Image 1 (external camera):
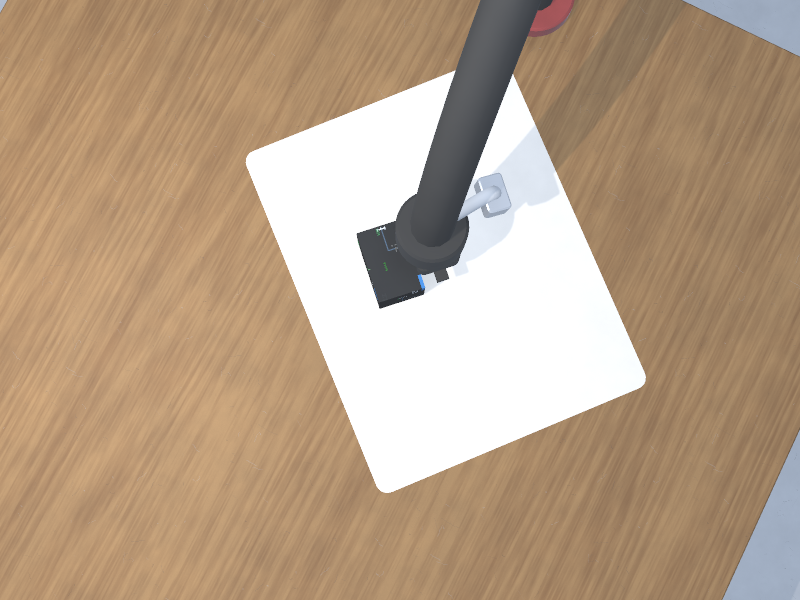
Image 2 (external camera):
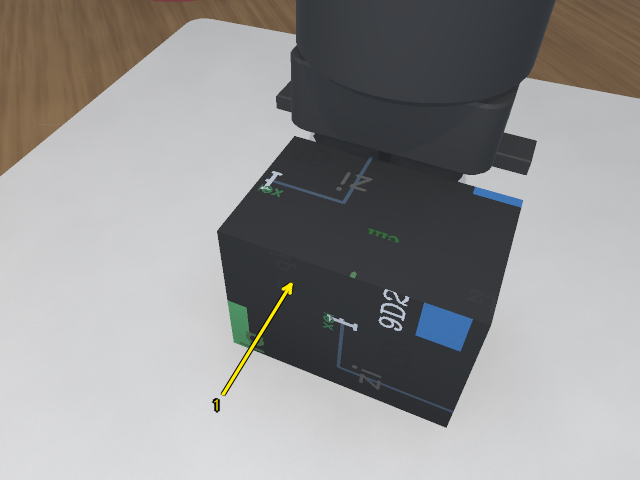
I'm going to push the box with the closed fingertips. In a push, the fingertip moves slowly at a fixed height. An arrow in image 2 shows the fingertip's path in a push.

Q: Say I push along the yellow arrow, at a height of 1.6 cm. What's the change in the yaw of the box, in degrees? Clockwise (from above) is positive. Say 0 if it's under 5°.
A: 16
